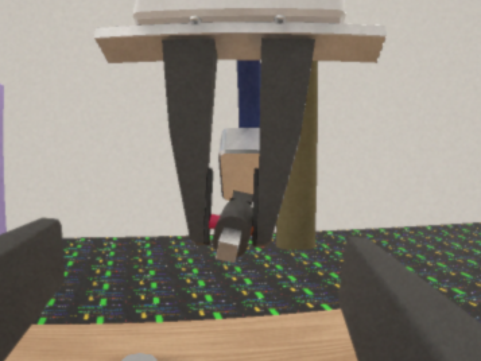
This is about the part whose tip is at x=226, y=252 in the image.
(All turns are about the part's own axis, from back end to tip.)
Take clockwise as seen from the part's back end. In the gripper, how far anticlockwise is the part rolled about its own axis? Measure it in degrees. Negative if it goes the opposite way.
11

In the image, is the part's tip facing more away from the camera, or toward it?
toward
